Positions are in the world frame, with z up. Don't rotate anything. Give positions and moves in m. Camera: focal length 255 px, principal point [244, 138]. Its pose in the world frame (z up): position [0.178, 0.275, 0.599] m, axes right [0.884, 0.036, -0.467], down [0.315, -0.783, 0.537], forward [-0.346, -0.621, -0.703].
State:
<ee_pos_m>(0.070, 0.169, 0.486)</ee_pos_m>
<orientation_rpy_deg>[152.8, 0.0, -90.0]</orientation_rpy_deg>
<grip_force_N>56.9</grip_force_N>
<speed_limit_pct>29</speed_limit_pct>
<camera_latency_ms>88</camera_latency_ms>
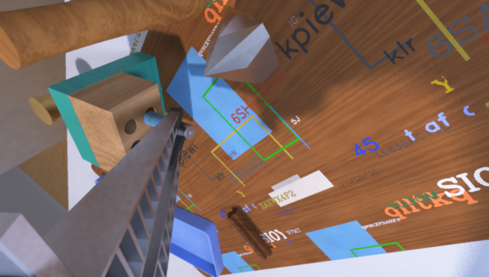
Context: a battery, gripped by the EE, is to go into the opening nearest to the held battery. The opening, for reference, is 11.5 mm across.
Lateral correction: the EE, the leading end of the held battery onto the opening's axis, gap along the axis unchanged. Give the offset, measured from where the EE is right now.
(0.000, 0.000, -0.004)
